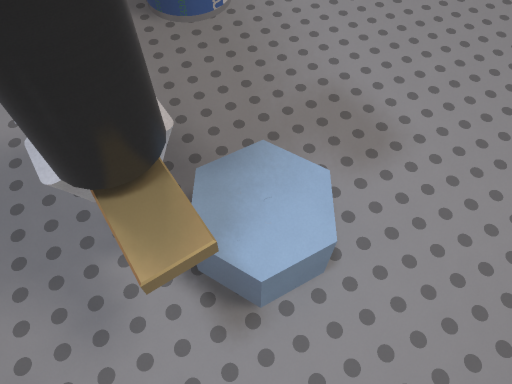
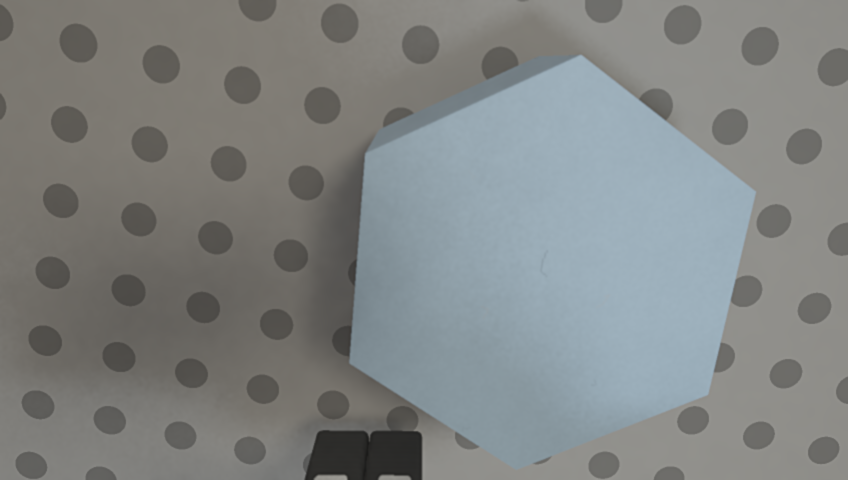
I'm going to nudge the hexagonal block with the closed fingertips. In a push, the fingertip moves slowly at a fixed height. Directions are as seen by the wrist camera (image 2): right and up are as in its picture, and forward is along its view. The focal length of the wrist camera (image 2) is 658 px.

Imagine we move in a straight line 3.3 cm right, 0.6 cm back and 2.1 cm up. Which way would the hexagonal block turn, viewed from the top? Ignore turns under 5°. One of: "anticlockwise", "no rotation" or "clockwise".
anticlockwise

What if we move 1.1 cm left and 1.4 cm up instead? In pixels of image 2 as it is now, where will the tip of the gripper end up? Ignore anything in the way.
(315, 377)

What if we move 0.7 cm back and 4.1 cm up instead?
(366, 247)
